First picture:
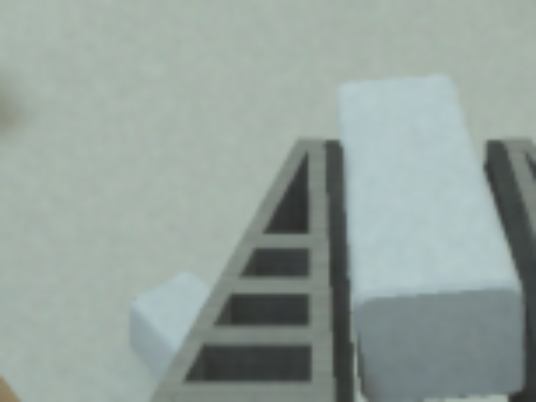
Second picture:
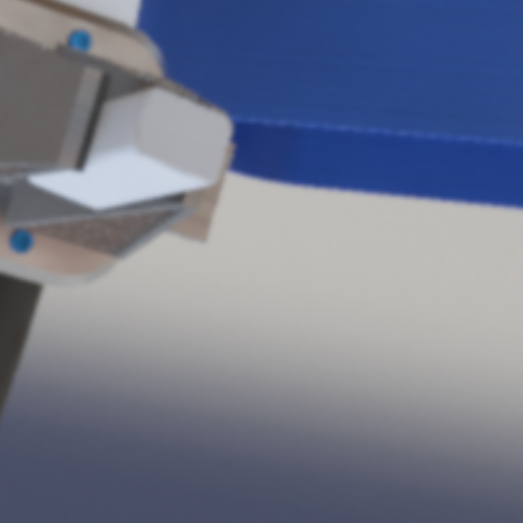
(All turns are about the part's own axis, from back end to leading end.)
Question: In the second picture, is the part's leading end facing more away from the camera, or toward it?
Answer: Toward
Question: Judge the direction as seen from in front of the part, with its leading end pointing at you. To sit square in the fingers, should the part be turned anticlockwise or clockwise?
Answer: Anticlockwise
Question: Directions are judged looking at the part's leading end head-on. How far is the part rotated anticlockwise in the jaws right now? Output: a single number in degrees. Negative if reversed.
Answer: -5
